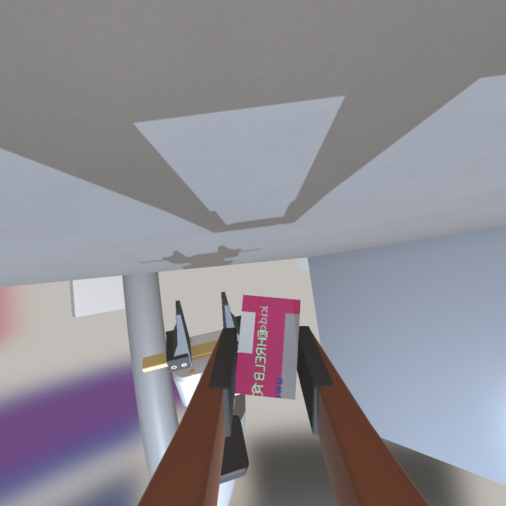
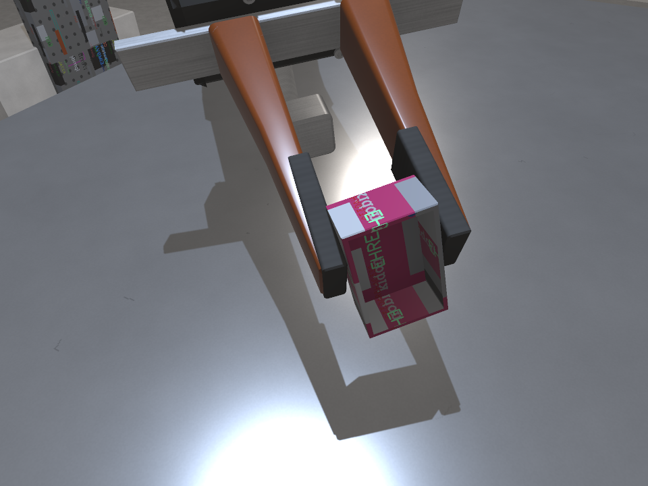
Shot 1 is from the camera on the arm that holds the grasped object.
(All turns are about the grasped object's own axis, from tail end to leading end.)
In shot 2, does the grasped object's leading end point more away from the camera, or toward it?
toward
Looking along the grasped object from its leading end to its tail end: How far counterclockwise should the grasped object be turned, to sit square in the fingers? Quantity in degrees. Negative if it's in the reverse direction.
-6
